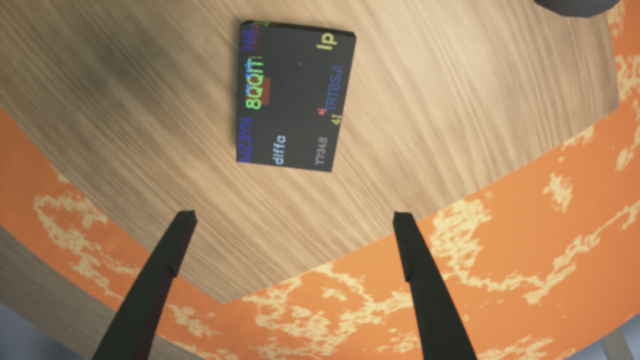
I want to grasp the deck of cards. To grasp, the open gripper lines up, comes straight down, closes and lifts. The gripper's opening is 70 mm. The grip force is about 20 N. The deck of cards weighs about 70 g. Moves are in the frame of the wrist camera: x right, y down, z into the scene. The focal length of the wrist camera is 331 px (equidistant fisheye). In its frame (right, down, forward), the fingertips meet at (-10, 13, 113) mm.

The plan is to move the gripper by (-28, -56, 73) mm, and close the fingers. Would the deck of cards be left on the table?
Yes

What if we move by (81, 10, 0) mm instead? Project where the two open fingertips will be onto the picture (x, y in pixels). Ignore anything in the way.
(421, 242) and (567, 232)

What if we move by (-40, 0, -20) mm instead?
(77, 216) and (269, 224)

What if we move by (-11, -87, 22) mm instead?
(201, 20) and (352, 13)

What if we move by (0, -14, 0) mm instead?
(195, 177) and (393, 177)
